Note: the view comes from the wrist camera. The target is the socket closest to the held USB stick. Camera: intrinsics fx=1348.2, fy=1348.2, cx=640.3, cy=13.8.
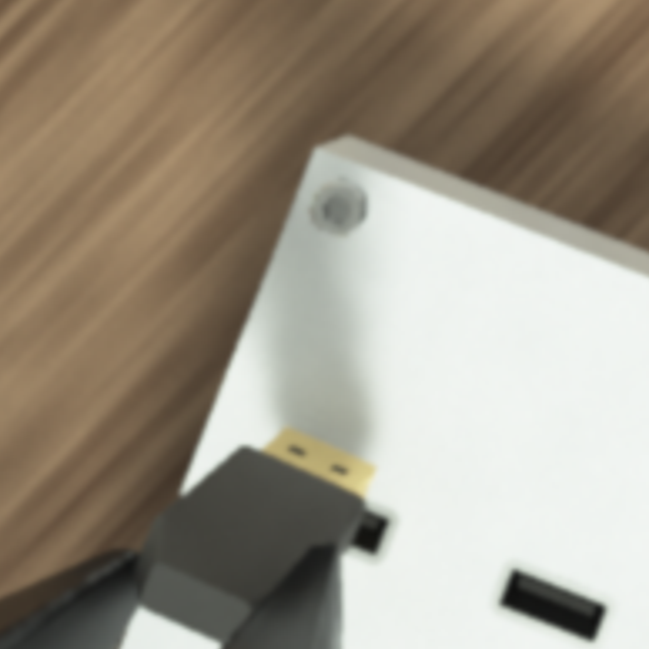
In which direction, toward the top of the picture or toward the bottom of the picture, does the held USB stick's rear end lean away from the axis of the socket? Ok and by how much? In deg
Up, 1°
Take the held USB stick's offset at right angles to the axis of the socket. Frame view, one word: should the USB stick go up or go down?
down
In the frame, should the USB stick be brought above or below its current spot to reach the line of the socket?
Below
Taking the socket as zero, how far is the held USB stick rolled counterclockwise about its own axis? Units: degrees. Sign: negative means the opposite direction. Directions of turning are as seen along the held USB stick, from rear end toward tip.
-1
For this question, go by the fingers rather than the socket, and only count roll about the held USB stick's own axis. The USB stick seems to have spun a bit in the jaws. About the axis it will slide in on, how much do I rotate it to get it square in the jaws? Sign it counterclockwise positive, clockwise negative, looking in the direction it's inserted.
24°
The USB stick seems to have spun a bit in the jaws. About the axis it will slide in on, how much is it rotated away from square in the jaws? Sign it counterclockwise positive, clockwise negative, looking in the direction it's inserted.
-24°
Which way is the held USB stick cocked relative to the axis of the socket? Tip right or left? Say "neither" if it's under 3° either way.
neither
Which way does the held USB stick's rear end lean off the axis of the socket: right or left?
Left
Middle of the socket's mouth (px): (335, 518)
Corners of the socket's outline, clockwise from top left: (294, 480), (391, 518), (376, 556), (280, 518)
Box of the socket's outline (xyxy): [280, 480, 391, 556]
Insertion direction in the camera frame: [0.02, 0.00, 1.00]
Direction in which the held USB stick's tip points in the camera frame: [0.05, 0.02, 1.00]
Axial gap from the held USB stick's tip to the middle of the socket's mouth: 2.2 mm
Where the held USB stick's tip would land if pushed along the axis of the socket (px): (329, 456)
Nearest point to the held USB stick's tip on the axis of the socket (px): (331, 525)
